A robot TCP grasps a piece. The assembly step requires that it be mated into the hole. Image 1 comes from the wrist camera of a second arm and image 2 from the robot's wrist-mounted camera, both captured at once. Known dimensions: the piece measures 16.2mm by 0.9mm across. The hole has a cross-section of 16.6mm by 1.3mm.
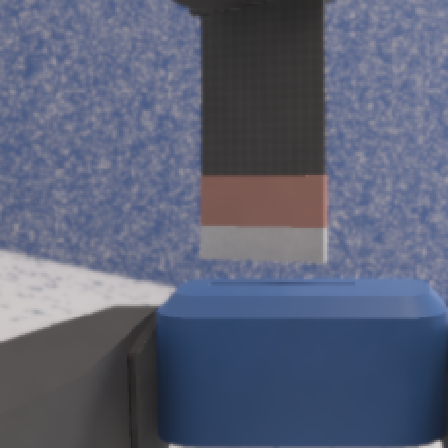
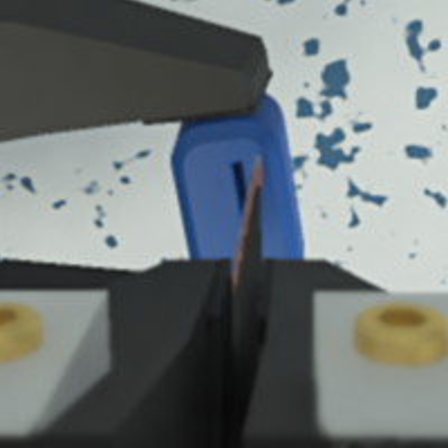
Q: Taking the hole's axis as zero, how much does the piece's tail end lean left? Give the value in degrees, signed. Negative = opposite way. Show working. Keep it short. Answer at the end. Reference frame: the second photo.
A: Tip at (246, 209)
30 mm back along its center line: (245, 327)
If it were straight, that would be at (232, 331)
The difference has a component of 12.4 px right
At about 9.29 px/mm, that's 12.4 / 9.29 = 1.3 mm
Its tail end leans asin(1.3 / 30) = 2° that way, so its tip points left
Answer: -2

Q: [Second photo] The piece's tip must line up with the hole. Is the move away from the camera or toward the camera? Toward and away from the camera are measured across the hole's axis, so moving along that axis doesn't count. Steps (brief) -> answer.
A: The second photo: tip at (246, 209), hole at (245, 216)
The first photo: tip at (262, 260), hole at (281, 284)
Let g be the gap along the axis, d the offset away from the second photo's camera, and s the offset to the right in the second photo
s ≈ 0.0 mm
In the second photo it looks -1.0 mm out along the axis: 0.44 g + 0.9 d = -1.0
In the first photo it looks 2.8 mm out along the axis: 0.98 g - 0.06 d + 0.17 s = 2.8
Solving: g = 2.7 mm, d = -2.4 mm
Answer: Away

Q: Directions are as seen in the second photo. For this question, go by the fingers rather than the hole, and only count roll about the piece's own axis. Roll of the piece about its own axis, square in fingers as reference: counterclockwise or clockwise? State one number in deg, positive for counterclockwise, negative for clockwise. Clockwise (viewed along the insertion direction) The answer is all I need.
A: -12

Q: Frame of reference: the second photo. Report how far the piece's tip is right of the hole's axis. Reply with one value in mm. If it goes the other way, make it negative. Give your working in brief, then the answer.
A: Tip at (246, 209), hole at (245, 216)
Gap along the axis ≈ 2.7 mm
Pushed straight in, it lands at (247, 201)
Its miss has a component of 0.3 px right
Scale that way ≈ 7.15 px/mm
Offset = 0.3 / 7.15 = 0.0 mm
Answer: 0.0

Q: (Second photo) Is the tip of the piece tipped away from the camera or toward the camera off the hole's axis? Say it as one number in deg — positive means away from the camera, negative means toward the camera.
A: 1

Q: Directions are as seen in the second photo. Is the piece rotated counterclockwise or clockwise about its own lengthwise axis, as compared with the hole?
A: Clockwise

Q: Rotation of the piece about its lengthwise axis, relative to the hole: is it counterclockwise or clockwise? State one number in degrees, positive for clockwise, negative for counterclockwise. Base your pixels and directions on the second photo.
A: 20

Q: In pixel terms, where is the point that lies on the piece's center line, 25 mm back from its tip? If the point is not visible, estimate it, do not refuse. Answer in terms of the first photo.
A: (261, 49)

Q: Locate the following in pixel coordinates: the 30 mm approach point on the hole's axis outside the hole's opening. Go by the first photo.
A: (281, 28)

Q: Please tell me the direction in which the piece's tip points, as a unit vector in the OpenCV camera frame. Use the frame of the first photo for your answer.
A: [0.01, 1.00, -0.02]

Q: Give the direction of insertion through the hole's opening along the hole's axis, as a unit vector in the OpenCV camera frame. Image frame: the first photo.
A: [0.00, 1.00, 0.03]

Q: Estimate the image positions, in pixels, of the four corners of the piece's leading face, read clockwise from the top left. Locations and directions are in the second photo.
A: (254, 154), (261, 156), (239, 262), (232, 261)

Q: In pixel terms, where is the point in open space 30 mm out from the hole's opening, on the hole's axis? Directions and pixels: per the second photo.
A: (231, 336)

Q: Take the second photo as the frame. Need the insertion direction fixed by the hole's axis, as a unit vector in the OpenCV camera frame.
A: [0.03, -0.32, 0.95]

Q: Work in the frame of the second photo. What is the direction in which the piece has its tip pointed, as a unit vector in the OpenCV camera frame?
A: [-0.02, -0.31, 0.95]

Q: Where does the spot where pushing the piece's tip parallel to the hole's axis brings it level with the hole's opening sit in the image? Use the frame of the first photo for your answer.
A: (262, 283)

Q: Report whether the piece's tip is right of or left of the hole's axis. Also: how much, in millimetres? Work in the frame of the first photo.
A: Left, 2.3 mm
